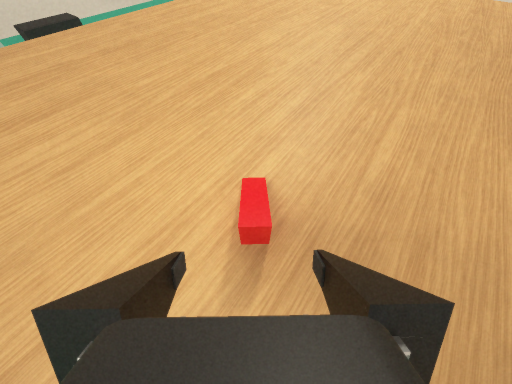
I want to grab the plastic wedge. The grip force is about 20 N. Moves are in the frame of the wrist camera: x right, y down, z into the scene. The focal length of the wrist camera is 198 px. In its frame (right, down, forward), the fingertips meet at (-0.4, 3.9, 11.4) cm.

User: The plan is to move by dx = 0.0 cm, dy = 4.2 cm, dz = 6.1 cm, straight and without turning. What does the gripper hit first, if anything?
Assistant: The table

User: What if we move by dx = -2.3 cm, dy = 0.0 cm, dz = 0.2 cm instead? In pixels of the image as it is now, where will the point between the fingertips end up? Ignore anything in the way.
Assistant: (210, 258)

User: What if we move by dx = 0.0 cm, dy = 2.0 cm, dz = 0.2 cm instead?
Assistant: (249, 292)

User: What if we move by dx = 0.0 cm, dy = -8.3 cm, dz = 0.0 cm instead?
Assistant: (249, 115)
